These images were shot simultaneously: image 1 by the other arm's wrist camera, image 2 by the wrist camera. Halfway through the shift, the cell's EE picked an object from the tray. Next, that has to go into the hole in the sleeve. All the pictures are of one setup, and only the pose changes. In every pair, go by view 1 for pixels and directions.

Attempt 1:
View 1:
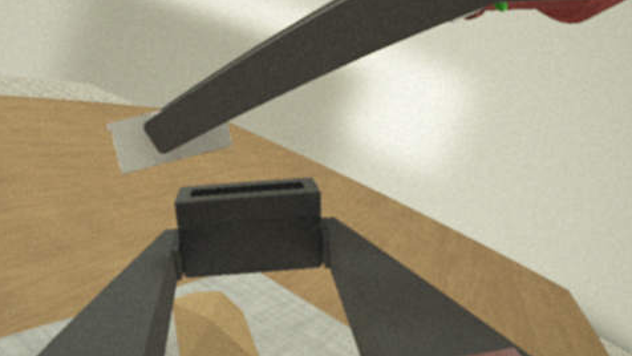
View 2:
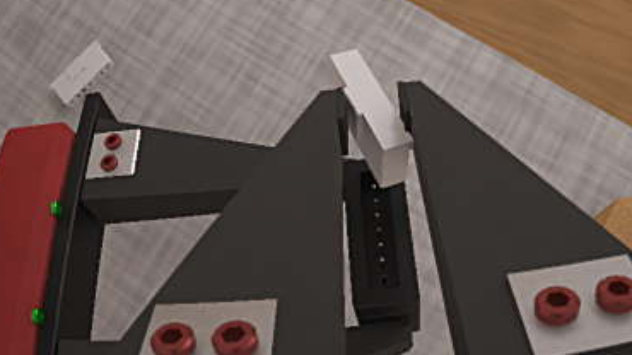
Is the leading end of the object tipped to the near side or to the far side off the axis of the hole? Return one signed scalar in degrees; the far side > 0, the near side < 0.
-7

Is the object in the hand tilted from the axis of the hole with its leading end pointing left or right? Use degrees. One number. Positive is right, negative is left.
+7

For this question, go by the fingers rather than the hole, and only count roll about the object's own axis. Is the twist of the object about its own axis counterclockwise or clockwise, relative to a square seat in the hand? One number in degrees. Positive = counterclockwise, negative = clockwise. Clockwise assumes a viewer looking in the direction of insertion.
+19

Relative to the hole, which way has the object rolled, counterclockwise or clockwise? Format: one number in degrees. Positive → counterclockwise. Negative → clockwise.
+18

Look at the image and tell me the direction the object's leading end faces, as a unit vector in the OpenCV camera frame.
[0.19, 0.94, 0.29]

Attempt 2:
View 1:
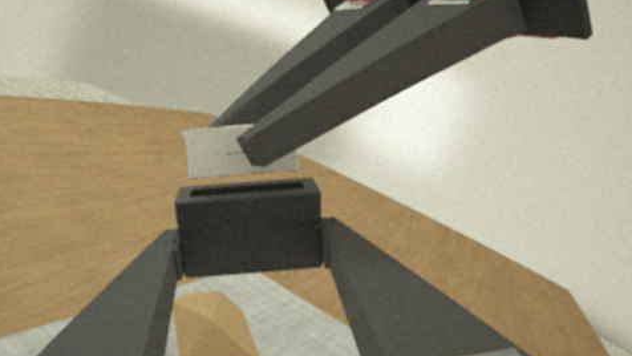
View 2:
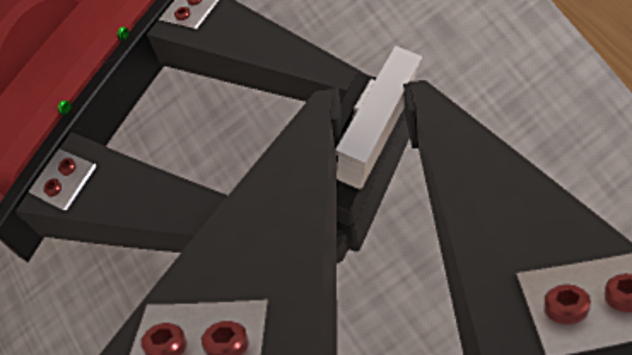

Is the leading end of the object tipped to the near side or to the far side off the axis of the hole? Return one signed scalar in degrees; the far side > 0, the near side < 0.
-10

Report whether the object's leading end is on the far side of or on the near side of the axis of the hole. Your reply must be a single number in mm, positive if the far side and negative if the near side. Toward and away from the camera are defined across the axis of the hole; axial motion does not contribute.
+6.0

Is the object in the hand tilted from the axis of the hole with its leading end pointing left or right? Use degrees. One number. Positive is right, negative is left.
0

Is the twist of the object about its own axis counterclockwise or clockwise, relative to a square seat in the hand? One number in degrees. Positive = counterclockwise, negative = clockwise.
-29

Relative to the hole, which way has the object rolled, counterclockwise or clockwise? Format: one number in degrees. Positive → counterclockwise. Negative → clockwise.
-2

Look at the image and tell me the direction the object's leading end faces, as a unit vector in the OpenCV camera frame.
[0.07, 0.97, 0.22]

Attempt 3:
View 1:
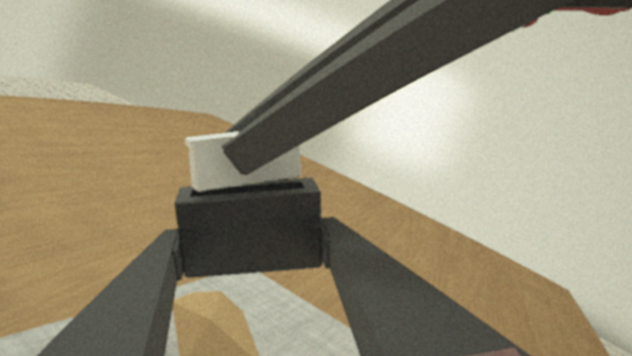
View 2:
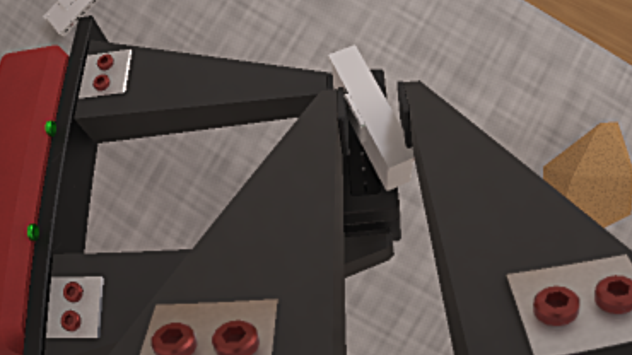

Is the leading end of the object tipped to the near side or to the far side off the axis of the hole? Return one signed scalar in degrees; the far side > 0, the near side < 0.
-4

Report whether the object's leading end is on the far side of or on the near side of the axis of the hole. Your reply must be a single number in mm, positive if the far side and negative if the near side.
+2.7

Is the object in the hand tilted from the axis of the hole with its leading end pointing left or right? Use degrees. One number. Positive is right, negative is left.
-1

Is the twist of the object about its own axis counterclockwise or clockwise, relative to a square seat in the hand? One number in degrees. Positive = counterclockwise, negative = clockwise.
+20

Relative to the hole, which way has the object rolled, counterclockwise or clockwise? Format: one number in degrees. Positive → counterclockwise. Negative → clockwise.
+20

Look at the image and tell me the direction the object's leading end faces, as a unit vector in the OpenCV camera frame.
[0.04, 0.95, 0.32]

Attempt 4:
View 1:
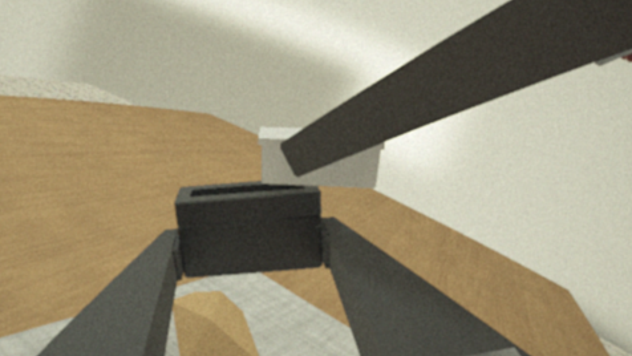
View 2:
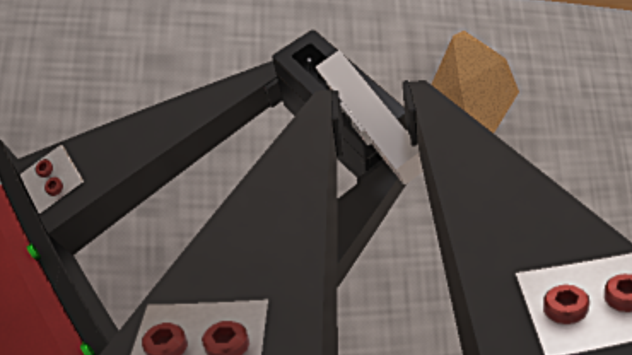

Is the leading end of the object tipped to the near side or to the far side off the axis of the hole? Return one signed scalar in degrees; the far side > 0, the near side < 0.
+14

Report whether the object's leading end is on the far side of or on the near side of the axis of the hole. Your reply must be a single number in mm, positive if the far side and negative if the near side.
-1.7

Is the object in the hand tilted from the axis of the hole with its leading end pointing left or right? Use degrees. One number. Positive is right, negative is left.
-3

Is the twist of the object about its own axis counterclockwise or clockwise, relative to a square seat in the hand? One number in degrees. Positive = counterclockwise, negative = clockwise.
+30

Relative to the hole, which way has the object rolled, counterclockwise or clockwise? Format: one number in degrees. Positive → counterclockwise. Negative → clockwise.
-8

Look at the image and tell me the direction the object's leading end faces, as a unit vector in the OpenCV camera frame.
[-0.01, 0.80, 0.60]

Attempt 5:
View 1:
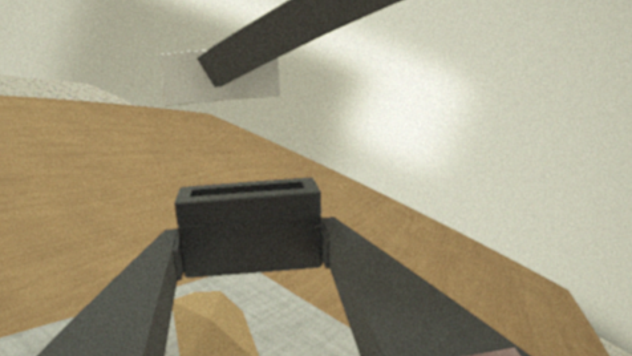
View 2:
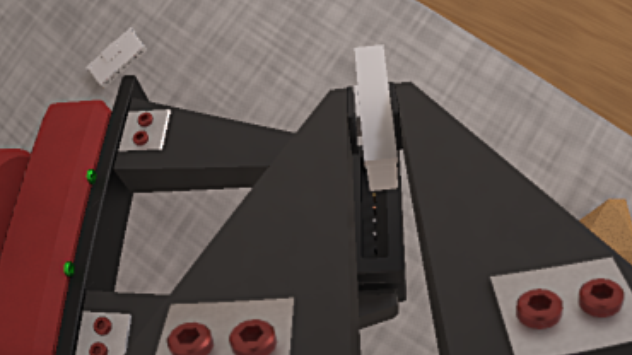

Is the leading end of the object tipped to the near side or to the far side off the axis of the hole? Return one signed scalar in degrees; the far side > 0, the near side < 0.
0

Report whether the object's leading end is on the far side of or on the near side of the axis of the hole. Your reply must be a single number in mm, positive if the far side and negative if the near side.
+2.9

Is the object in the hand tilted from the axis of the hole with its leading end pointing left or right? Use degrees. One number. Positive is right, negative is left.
0

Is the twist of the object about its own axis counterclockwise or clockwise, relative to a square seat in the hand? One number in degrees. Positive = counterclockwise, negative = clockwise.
0

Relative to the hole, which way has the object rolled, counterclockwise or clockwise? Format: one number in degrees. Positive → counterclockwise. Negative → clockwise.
+4

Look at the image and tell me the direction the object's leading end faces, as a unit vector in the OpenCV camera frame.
[0.05, 0.92, 0.38]

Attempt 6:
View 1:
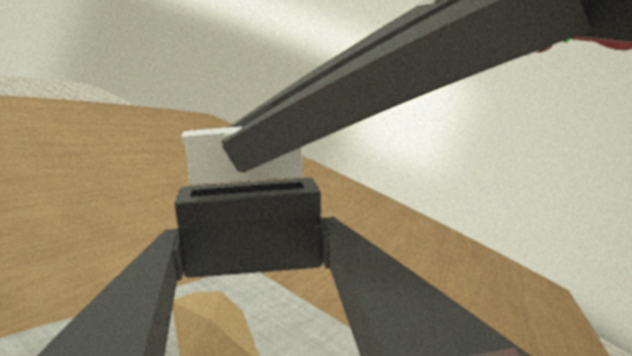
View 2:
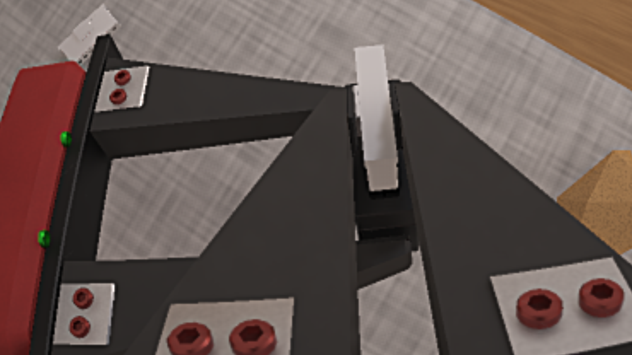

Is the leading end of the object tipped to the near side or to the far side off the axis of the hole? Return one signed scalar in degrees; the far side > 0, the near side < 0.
0

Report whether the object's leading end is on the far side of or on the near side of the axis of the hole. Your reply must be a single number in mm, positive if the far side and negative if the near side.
0.0

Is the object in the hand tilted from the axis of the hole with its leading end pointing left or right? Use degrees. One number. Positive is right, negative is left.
0

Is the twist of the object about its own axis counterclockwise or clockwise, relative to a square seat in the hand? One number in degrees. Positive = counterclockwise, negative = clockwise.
0

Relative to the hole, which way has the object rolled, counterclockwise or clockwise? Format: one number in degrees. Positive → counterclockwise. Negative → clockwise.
0

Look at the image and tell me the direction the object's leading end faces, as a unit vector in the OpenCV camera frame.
[0.05, 0.92, 0.38]
